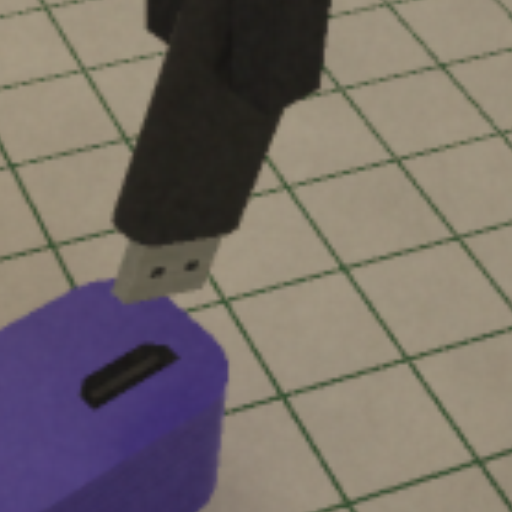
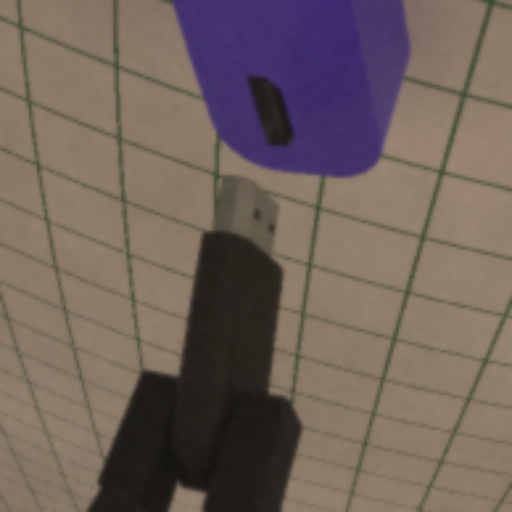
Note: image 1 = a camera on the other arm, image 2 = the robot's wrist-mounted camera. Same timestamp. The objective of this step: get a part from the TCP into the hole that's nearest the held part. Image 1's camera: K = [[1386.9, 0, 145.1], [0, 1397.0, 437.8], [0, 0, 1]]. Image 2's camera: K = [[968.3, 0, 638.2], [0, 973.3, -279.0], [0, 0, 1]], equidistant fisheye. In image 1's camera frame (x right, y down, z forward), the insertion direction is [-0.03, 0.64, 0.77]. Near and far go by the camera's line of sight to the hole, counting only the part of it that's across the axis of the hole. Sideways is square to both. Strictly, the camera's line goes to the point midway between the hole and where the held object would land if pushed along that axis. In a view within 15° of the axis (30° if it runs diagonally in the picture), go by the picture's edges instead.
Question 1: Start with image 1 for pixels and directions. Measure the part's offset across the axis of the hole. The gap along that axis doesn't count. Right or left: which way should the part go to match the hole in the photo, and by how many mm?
Left, 3 mm
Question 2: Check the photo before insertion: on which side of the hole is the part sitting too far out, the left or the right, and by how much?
The right, 3 mm
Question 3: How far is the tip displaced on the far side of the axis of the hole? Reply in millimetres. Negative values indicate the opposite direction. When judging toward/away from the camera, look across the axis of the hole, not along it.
3
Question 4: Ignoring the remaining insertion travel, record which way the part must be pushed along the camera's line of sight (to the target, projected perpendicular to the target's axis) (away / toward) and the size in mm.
Toward, 3 mm
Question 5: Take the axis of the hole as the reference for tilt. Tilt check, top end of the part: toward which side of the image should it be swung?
Left
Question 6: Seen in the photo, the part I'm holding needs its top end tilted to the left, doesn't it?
Yes
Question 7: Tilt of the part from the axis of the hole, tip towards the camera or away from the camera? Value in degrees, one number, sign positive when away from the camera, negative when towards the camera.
-16
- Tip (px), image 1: (152, 288)
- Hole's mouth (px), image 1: (125, 372)
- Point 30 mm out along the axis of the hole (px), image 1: (130, 195)
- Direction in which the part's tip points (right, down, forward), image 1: [-0.30, 0.78, 0.55]
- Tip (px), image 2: (254, 192)
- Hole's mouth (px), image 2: (272, 112)
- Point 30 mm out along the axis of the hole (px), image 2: (209, 266)
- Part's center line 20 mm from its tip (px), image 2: (233, 324)
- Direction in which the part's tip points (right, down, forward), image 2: [-0.02, -0.68, 0.73]
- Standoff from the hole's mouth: 13 mm
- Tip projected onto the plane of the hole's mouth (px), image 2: (278, 132)
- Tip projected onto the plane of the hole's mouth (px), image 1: (149, 357)
